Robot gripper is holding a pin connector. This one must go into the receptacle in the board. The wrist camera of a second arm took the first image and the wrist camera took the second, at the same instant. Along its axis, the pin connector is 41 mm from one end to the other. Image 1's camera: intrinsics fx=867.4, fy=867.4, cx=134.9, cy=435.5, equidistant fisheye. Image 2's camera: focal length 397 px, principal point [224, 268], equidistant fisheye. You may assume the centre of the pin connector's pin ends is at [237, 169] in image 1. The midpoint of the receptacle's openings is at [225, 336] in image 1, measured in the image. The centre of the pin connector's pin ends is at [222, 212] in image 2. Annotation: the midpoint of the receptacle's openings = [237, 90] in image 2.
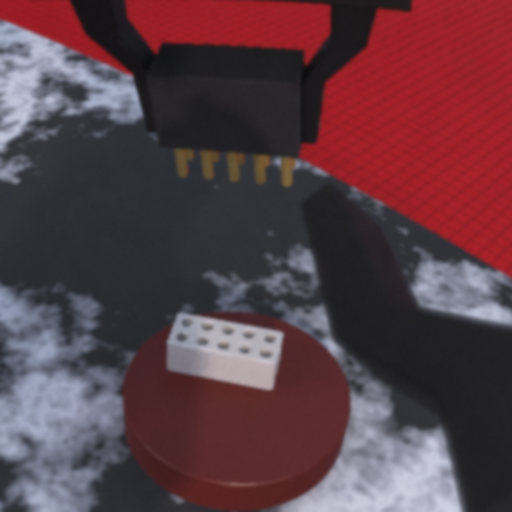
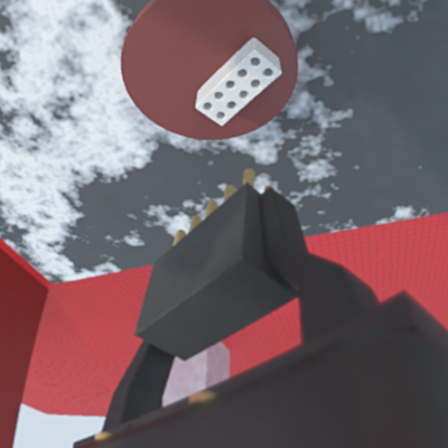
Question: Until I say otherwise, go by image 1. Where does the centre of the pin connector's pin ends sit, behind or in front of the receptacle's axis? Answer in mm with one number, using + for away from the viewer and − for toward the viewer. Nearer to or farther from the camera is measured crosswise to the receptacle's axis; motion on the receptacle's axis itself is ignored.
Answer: -5.0
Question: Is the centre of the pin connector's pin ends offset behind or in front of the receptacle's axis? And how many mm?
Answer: in front, 5.0 mm
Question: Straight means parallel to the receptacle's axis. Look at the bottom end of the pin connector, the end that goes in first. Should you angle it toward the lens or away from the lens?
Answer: toward
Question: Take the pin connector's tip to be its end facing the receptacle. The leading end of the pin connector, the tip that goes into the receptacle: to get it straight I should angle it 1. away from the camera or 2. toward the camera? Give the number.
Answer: 2
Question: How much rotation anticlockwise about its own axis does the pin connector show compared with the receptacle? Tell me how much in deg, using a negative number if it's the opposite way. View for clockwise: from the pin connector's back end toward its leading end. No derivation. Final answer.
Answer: 0
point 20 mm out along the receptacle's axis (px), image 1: [228, 297]
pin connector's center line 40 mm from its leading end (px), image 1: [226, 63]
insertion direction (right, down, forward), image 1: [0.03, 0.62, 0.79]
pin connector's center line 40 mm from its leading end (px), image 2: [208, 316]
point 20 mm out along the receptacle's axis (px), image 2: [237, 113]
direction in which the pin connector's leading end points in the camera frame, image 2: [0.08, -0.72, 0.69]
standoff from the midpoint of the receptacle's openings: 78.5 mm
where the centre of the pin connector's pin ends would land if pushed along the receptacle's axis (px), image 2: [227, 85]
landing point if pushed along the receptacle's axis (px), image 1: [225, 346]
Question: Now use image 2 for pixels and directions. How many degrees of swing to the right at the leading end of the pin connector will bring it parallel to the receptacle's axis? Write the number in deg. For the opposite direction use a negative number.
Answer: -3
